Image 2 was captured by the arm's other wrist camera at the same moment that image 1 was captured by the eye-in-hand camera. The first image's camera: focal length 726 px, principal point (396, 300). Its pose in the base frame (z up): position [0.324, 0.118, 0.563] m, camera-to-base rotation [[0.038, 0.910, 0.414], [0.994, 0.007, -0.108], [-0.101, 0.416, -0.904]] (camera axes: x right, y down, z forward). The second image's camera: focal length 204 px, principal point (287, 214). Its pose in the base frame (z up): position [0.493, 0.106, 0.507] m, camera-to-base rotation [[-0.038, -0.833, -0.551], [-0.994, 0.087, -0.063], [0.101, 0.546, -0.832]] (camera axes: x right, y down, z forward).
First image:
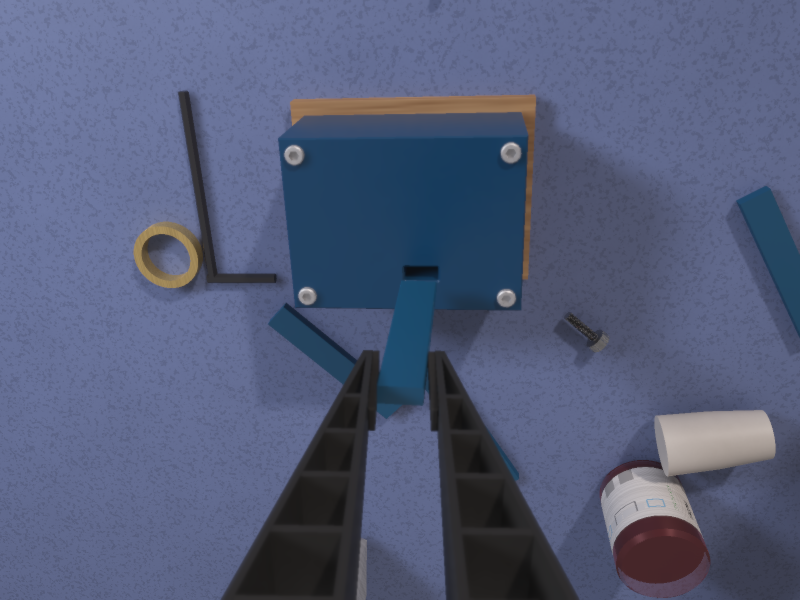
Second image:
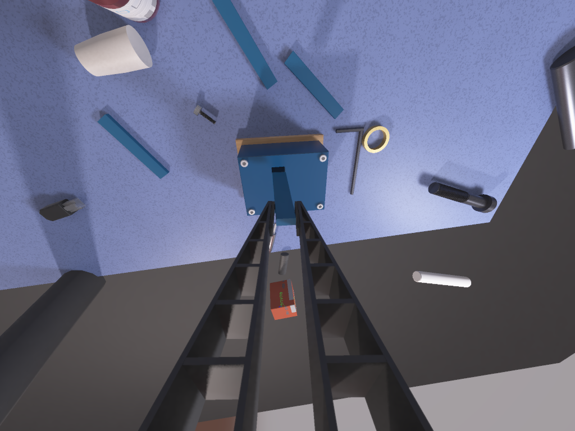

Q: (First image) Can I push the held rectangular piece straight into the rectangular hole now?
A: No. Roll the held rectangular piece 2° counterclockwise, as seen from its rear end. Then guide it straight in.
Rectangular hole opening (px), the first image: (421, 274)
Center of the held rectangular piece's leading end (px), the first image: (418, 287)
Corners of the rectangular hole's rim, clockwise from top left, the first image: (403, 266), (438, 267), (438, 281), (404, 280)
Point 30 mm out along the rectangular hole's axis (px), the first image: (414, 309)
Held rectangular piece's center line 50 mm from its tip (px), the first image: (406, 357)
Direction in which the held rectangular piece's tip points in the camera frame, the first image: [0.09, -0.40, 0.91]
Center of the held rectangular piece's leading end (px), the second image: (279, 175)
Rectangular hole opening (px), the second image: (278, 169)
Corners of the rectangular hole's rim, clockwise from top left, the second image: (271, 167), (284, 166), (284, 172), (271, 173)
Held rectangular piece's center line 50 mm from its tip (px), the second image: (283, 204)
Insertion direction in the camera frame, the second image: [-0.10, -0.55, 0.83]
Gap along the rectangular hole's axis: 12 mm
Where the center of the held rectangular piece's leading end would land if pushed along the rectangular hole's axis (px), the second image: (278, 169)
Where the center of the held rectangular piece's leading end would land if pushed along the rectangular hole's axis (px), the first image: (421, 274)
